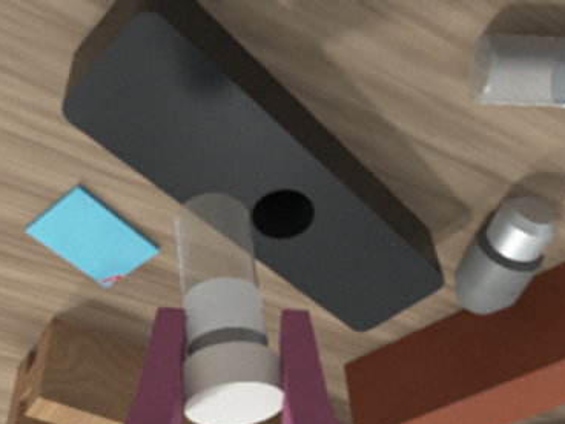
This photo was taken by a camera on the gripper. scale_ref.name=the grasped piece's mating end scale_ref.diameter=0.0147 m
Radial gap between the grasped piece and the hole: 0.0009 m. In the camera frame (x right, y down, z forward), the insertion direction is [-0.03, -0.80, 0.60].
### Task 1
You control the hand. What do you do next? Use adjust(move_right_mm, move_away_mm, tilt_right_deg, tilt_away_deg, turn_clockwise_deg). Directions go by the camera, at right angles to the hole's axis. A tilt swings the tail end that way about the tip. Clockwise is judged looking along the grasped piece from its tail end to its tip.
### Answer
adjust(16.4, 25.0, -4, -9, 0)
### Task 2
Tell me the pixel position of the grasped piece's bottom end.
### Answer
(211, 215)
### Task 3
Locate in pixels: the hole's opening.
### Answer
(283, 215)
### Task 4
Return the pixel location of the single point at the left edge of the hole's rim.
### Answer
(251, 217)
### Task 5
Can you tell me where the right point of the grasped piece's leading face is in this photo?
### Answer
(243, 211)
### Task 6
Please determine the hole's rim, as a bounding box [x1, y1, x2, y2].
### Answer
[251, 189, 314, 239]
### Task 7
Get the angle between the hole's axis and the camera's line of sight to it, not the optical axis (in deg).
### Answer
40°
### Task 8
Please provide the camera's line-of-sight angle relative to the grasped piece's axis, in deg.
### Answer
49°
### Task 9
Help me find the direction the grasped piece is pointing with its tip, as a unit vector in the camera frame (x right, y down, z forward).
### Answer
[-0.12, -0.87, 0.48]
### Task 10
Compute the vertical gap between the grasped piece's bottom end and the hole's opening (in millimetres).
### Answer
28 mm
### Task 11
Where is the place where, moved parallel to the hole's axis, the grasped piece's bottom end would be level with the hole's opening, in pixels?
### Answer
(210, 134)
